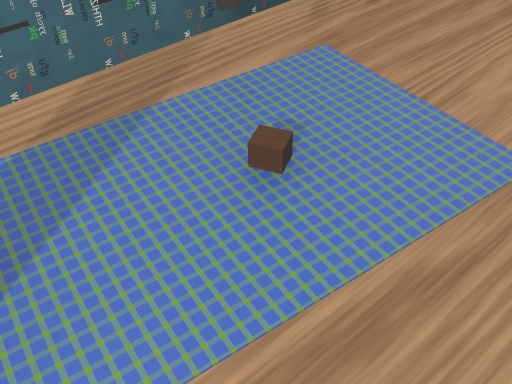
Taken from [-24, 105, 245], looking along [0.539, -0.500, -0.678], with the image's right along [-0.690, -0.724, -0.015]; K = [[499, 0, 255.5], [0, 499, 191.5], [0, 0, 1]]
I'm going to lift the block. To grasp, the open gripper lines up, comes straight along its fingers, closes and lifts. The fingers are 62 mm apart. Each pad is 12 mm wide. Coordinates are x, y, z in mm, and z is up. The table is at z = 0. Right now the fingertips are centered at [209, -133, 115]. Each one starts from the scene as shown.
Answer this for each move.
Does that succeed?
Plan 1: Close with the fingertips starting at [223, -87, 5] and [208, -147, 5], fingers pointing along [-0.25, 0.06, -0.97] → No.
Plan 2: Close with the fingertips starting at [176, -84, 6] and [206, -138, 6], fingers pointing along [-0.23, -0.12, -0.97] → Yes.
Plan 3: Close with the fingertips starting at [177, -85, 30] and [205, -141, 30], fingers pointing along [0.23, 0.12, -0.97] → No.
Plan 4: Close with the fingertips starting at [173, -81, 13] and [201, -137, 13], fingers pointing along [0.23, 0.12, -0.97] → Yes.
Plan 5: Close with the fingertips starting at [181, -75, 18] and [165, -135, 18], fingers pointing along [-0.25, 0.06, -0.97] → No.
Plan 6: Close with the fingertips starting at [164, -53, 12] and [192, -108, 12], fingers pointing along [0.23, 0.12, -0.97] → No.
